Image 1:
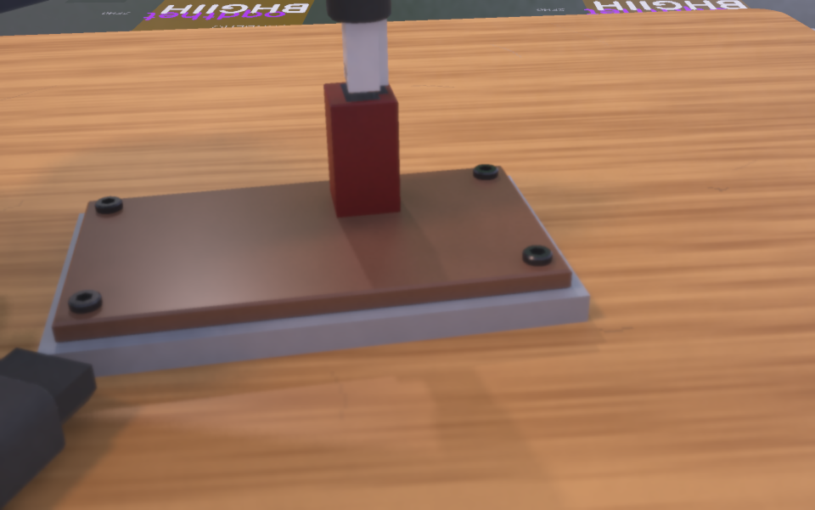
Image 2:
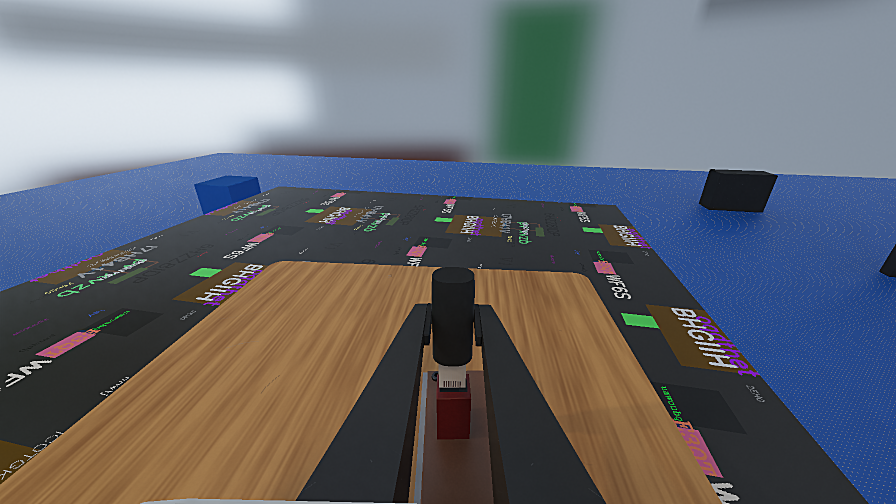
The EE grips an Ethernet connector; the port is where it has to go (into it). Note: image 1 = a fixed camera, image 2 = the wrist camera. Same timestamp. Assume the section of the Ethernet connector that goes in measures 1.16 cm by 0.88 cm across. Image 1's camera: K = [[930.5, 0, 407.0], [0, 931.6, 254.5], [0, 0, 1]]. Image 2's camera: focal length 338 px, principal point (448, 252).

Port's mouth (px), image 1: (359, 91)
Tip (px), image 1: (361, 83)
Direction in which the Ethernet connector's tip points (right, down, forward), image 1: [0.02, 0.88, 0.48]
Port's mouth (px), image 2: (453, 385)
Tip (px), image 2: (452, 382)
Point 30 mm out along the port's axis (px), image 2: (454, 331)
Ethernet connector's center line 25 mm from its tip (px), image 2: (452, 337)
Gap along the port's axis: 1.5 mm
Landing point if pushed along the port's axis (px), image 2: (452, 384)
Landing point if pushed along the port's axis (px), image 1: (362, 90)
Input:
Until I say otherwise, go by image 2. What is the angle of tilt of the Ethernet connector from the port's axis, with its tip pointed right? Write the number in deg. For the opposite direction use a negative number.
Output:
0.0
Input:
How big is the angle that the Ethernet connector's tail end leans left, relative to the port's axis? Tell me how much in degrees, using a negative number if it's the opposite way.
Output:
0.0
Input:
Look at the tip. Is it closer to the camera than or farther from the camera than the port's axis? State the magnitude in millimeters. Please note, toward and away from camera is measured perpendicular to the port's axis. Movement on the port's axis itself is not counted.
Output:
0.5 mm farther
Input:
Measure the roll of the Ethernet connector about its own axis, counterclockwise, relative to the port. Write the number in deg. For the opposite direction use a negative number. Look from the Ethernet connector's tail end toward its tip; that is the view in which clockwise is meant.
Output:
-1.9
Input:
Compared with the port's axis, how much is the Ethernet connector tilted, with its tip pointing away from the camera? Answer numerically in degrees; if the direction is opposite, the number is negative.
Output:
0.0
